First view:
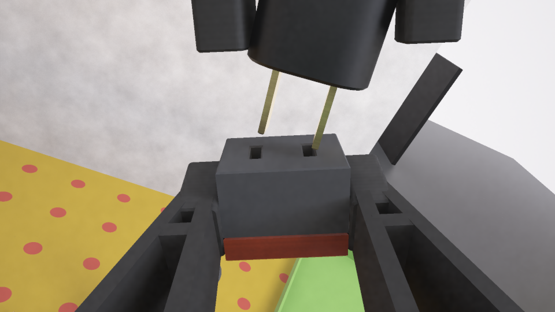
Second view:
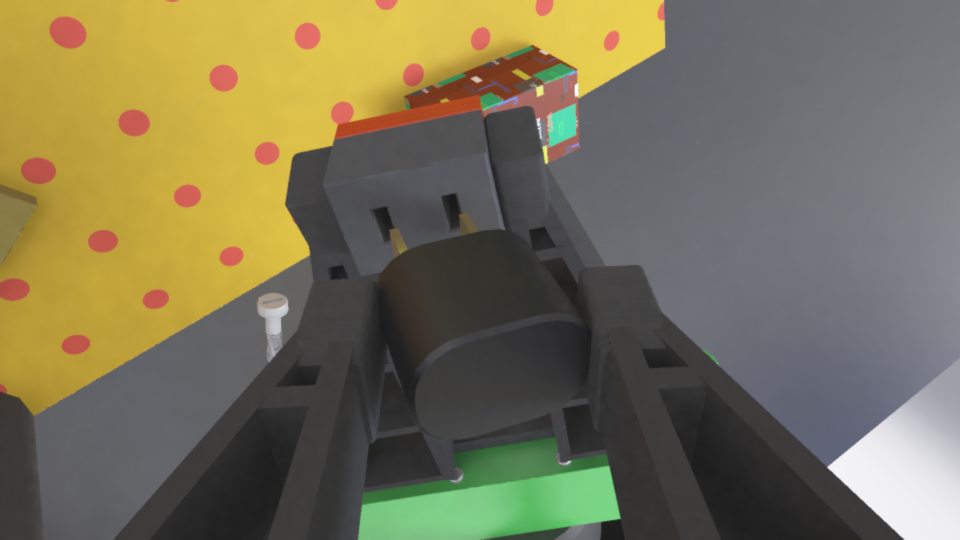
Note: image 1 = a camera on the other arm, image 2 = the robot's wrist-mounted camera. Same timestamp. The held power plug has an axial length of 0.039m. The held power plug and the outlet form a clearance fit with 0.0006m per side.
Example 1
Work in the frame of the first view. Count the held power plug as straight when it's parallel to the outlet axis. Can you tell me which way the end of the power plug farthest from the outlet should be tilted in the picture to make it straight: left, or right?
Left
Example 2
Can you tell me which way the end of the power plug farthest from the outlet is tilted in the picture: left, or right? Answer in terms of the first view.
Right
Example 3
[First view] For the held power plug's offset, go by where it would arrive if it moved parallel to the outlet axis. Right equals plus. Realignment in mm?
-1.8 mm
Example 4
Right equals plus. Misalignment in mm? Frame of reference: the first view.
1.8 mm
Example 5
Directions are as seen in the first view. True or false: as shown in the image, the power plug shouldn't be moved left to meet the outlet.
False
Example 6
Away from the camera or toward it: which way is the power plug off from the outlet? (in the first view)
toward
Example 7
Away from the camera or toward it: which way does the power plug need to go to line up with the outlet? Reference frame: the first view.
away
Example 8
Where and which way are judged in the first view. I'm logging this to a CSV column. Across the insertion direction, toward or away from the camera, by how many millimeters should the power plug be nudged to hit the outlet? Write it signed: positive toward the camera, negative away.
-1.3
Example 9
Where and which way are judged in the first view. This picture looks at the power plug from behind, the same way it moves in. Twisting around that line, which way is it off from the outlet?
Clockwise.
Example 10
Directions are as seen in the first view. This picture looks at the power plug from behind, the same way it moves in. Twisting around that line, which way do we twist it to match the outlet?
Counterclockwise.
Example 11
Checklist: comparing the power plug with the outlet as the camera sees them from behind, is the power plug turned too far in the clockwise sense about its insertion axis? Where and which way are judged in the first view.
Yes
